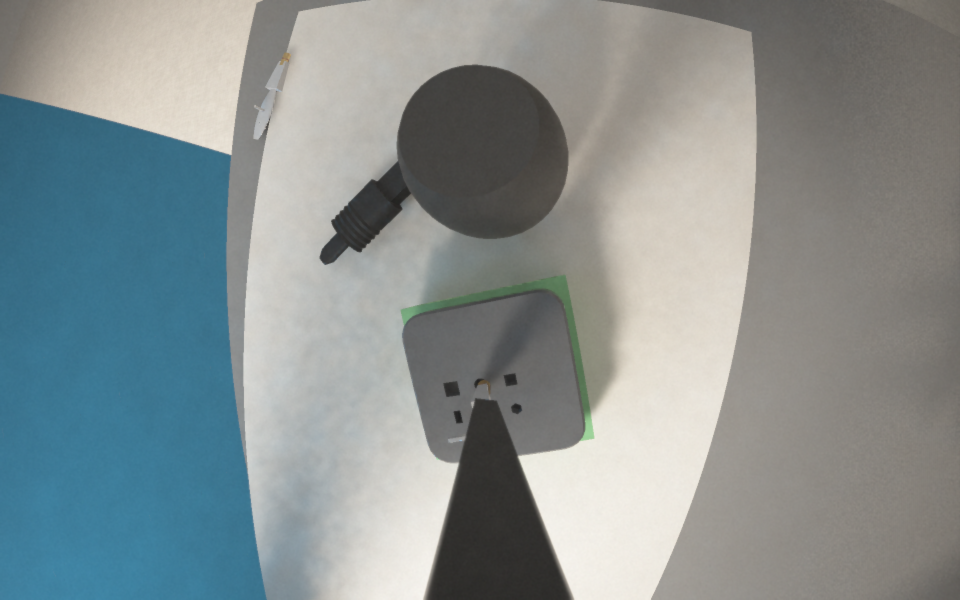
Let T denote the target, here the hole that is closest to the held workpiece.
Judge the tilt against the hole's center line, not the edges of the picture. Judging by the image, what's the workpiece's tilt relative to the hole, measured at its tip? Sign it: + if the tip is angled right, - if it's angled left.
-9.1°
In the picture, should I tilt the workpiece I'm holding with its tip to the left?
No
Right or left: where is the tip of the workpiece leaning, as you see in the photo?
left
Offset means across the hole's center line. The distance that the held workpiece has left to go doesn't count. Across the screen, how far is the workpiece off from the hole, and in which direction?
1.5 mm to the right
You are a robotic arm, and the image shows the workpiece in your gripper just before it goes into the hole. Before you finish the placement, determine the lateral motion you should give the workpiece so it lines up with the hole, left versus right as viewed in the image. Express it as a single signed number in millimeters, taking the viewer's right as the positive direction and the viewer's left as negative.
-1.5 mm
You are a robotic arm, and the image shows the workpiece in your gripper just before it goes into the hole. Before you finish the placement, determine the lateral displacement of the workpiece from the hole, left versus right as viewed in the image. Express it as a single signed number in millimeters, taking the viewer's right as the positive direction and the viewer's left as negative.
+1.5 mm
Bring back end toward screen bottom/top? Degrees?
Toward screen top, 6.9°
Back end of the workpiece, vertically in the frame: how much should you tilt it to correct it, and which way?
6.9°, up
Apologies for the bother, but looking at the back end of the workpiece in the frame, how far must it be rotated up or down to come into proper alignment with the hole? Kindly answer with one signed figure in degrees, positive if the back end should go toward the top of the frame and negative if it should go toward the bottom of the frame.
+6.9°
